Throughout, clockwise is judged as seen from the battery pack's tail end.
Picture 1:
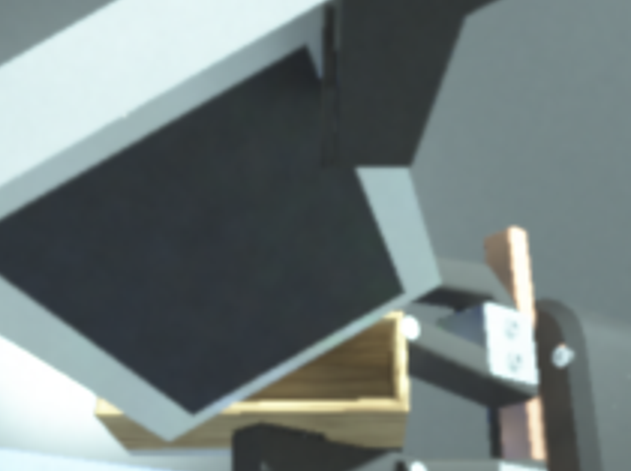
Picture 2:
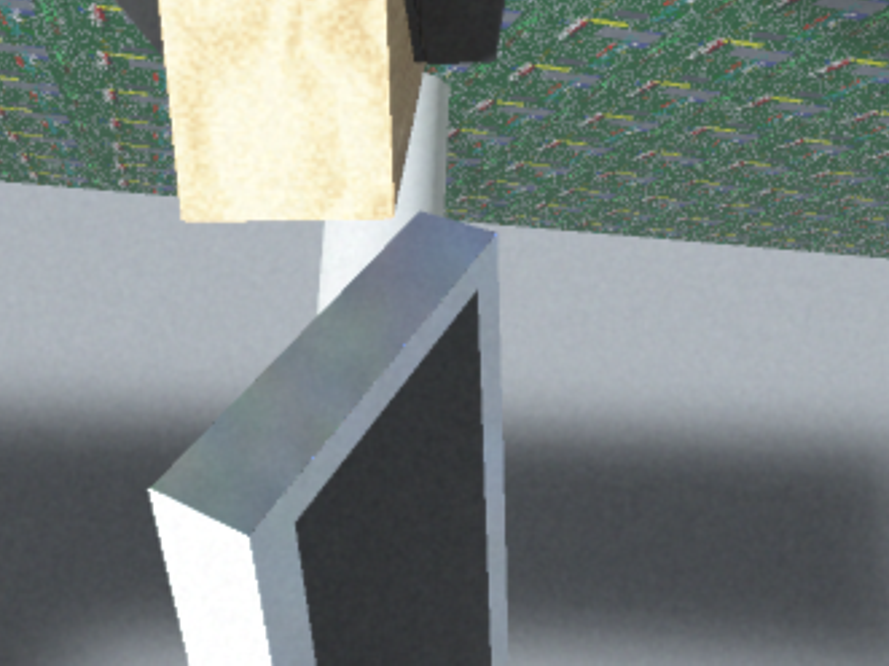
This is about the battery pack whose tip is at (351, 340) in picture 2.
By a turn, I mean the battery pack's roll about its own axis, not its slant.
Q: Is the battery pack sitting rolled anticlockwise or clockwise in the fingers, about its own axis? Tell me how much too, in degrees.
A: Anticlockwise, 27.3 degrees
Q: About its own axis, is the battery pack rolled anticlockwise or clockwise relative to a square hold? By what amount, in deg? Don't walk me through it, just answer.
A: Anticlockwise, 27.3 degrees
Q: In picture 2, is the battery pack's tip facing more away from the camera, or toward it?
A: Toward
